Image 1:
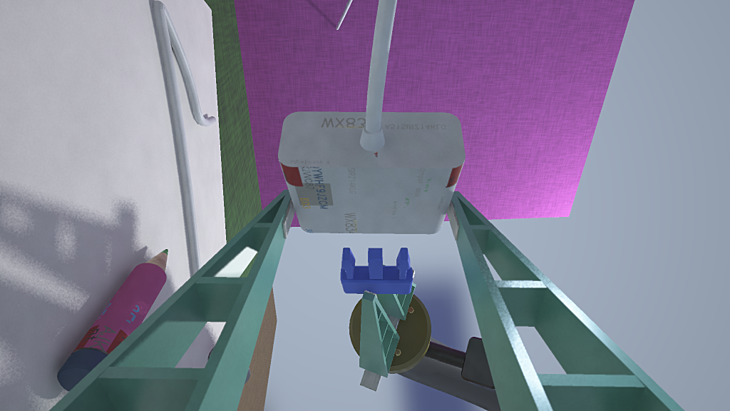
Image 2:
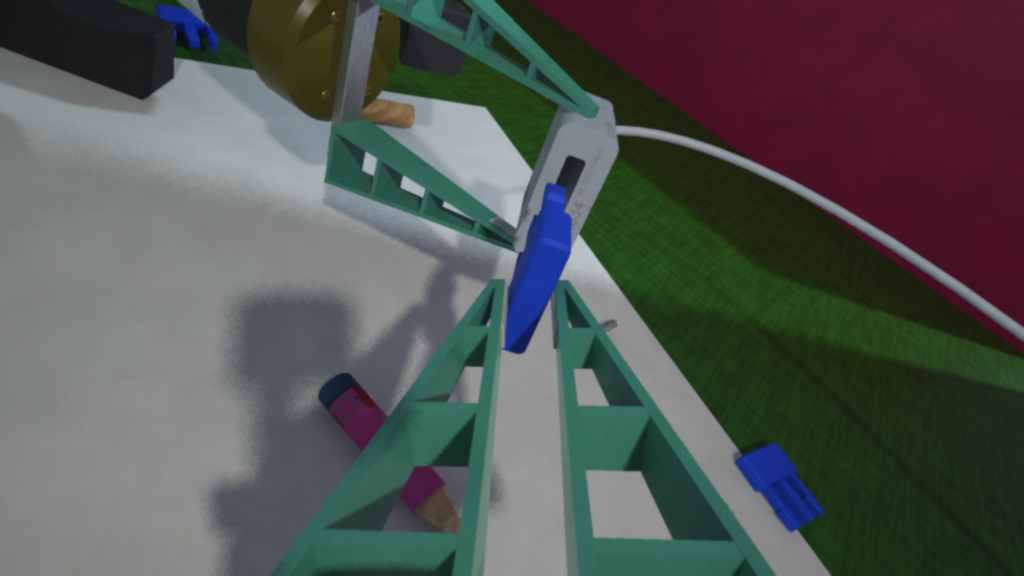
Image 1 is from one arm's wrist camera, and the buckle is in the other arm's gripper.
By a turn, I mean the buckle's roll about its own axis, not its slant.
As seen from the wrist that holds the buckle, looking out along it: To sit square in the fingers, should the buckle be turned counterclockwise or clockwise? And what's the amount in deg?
19 degrees counterclockwise
